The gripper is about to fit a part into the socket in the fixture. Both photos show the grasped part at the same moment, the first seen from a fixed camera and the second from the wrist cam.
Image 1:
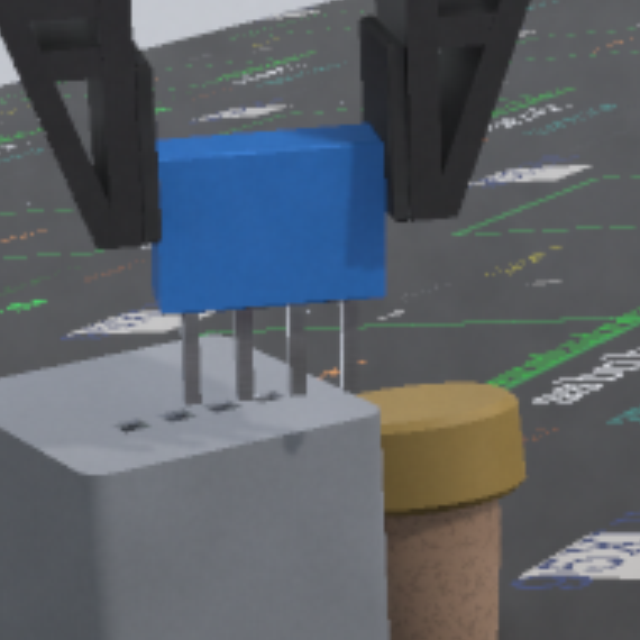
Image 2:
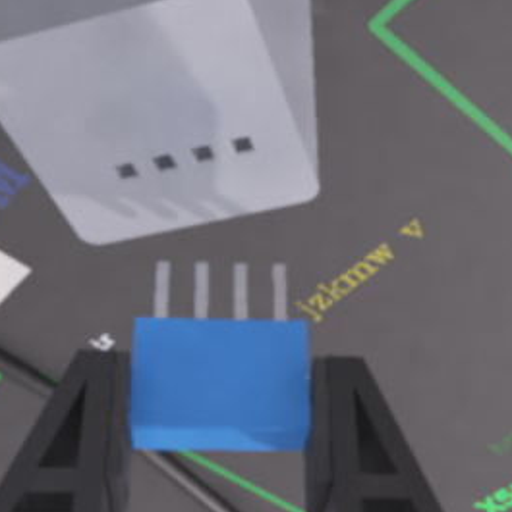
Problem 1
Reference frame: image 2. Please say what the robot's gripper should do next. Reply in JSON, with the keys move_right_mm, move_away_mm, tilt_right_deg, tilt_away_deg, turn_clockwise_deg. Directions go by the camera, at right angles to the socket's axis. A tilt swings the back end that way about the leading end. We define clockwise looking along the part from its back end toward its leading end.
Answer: {"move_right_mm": -5.3, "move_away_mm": -13.9, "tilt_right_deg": -1, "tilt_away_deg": -4, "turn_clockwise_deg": -20}
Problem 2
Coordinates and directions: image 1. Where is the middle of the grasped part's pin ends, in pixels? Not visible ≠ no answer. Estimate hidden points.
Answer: (271,395)
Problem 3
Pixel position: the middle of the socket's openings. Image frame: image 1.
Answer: (199,411)
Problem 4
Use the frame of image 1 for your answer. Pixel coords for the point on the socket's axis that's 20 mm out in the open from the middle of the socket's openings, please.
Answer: (188,217)
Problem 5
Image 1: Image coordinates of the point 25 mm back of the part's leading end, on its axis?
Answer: (264,145)
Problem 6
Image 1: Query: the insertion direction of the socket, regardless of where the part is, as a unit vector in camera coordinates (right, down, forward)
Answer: [0.07, 0.95, 0.29]
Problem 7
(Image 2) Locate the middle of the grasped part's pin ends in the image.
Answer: (221,266)
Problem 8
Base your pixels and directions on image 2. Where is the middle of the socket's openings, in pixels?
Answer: (183,159)
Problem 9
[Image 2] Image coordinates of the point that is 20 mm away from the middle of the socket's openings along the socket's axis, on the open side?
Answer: (176,286)
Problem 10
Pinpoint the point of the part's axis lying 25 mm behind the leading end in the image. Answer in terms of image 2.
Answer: (219,436)
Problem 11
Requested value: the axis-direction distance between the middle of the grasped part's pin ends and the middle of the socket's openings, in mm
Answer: 5.4 mm
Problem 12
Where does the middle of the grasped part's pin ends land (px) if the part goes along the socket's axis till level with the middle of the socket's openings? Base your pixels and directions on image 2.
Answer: (222,235)
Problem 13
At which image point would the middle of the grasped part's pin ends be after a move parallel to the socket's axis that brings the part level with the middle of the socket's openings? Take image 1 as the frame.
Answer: (274,449)
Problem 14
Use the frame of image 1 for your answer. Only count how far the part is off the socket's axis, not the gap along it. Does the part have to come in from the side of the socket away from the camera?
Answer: No
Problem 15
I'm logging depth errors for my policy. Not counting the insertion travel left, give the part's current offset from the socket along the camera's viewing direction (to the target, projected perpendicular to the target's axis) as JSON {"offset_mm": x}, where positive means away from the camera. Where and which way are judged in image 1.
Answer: {"offset_mm": -13.1}
